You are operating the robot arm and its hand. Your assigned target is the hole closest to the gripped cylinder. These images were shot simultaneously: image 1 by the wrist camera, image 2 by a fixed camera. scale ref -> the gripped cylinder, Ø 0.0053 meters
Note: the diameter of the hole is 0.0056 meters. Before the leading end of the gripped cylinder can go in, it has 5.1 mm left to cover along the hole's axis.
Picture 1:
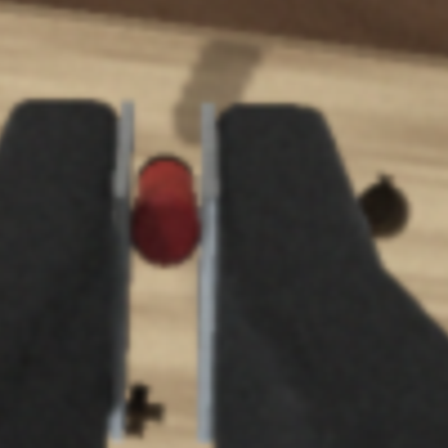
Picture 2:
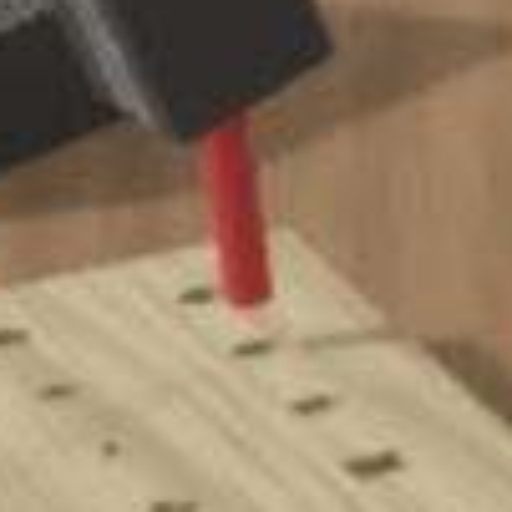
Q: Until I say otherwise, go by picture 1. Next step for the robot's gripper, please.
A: It's lined up and straight, so slide it straight in.
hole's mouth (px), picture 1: (165, 184)
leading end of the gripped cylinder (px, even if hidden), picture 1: (166, 189)
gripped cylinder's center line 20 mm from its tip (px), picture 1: (165, 210)
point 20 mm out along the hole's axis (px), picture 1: (165, 203)
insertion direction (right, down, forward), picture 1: [0.02, 0.04, 1.00]
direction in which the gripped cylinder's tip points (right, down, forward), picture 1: [0.02, 0.04, 1.00]
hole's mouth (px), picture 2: (257, 348)
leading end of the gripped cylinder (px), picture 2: (250, 302)
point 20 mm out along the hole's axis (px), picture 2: (230, 164)
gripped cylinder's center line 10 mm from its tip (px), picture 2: (236, 209)
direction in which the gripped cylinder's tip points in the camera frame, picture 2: [0.10, 0.91, 0.39]
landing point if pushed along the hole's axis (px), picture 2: (257, 349)
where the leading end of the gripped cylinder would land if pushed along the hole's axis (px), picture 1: (166, 184)
